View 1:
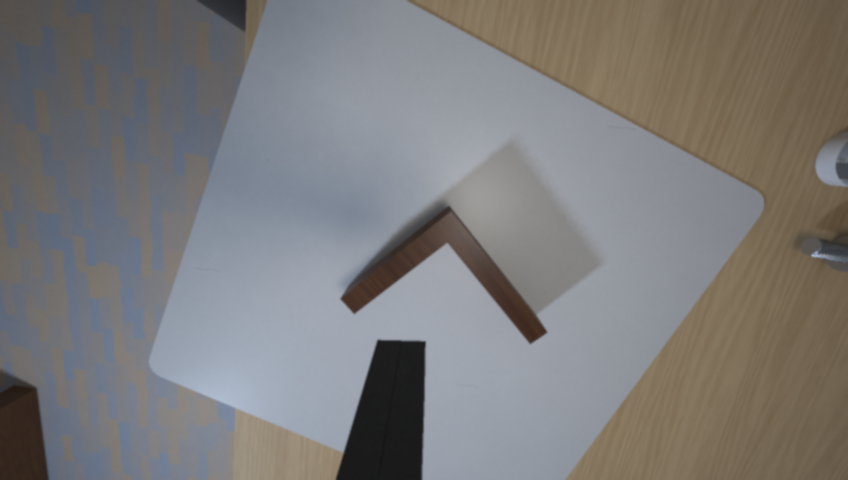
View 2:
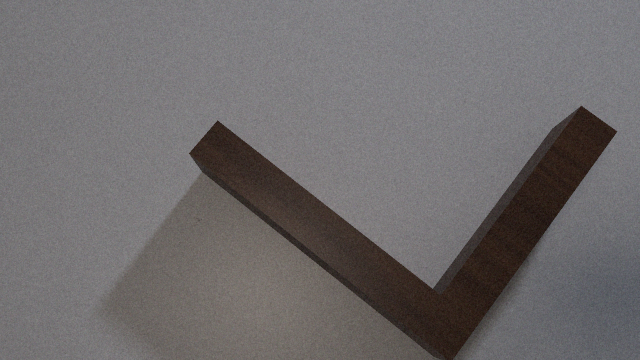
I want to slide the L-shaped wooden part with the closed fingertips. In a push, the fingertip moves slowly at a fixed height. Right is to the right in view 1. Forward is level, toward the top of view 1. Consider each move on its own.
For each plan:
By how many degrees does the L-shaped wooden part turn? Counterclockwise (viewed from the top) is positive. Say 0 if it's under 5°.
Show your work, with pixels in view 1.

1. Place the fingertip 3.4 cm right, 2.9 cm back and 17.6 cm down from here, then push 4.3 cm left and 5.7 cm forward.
Center of mass: (448, 270)
Path: (457, 277) to (408, 214)
Looking along the push, its line passes 0.1 cm right of the center of mass.
That leaves almost no lever to turn it.
Answer: 0

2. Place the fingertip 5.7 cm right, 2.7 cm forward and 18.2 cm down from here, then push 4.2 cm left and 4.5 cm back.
Center of mass: (448, 270)
Path: (485, 215) to (436, 264)
Looking along the push, its line passes 0.9 cm right of the center of mass.
Pushing on the right turns it counterclockwise.
Answer: 23
